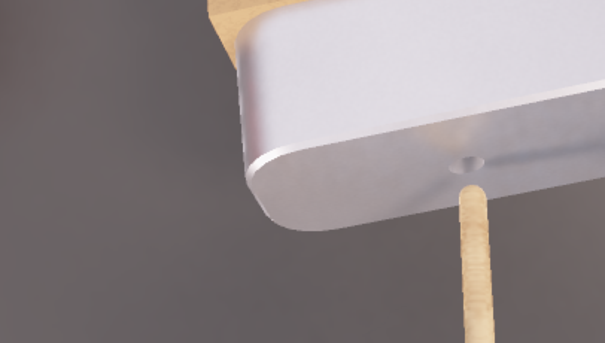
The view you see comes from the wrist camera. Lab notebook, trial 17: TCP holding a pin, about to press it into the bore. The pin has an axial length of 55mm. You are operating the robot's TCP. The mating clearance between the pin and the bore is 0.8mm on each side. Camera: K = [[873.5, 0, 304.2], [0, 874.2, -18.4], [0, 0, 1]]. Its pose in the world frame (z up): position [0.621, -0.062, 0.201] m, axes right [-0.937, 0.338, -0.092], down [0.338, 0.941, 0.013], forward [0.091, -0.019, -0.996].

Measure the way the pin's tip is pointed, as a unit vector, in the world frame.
[-0.29, -0.78, -0.55]
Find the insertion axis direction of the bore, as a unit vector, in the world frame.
[-0.10, -0.78, -0.61]
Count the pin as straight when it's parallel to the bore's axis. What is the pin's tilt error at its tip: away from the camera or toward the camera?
The tip is off by 3° toward the camera.
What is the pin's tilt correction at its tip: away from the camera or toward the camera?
The tip needs 3° away from the camera.
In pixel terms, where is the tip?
(472, 186)
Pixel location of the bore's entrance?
(466, 165)
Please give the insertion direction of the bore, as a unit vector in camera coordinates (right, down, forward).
[-0.11, -0.78, 0.62]
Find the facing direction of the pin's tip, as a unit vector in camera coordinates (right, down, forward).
[0.05, -0.84, 0.54]
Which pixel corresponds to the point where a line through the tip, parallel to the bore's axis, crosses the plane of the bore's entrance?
(467, 166)
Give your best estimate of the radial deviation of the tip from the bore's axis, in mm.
0.6 mm
